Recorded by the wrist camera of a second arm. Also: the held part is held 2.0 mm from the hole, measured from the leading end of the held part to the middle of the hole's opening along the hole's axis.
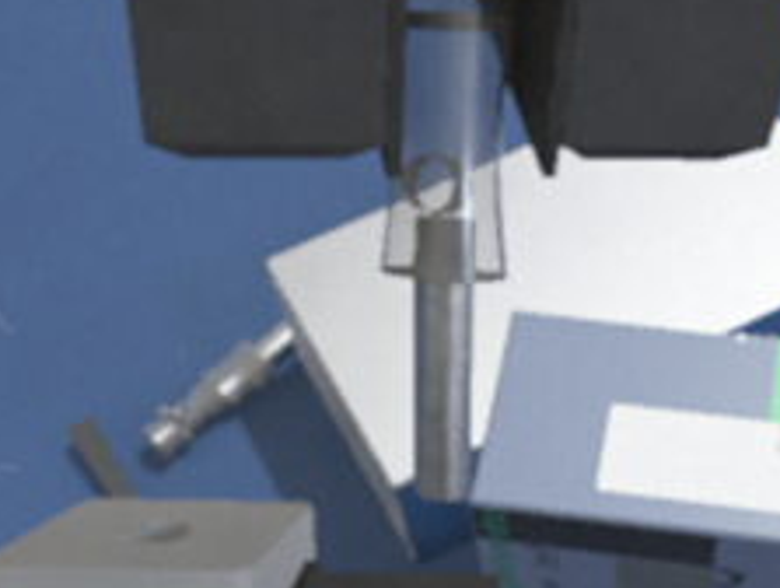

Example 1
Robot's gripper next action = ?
Turn the held part 16.1 deg clockwise, as seen from its back end. Move the held part 1.64 cm left. Then slide it straight in.
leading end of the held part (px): [441, 491]
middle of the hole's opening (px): [160, 531]
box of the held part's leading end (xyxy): [412, 481, 470, 501]
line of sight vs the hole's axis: 76.9 deg
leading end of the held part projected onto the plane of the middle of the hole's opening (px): [442, 523]
